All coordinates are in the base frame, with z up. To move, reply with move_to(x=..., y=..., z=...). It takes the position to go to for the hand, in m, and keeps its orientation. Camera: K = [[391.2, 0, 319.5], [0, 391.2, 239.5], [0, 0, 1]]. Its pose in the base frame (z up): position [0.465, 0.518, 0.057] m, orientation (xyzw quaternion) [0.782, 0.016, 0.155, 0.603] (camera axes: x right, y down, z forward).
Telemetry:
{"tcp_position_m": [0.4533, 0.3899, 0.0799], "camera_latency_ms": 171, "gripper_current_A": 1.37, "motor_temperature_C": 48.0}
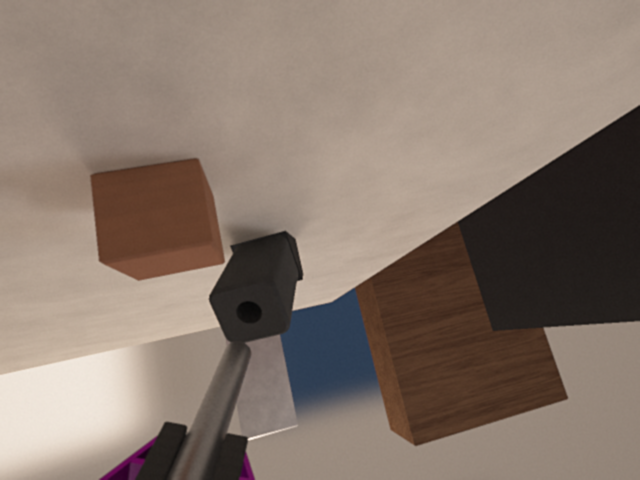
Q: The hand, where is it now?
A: [0.4533, 0.3899, 0.0799]
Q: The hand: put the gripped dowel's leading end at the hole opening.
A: move_to(x=0.4607, y=0.3821, z=0.0647)
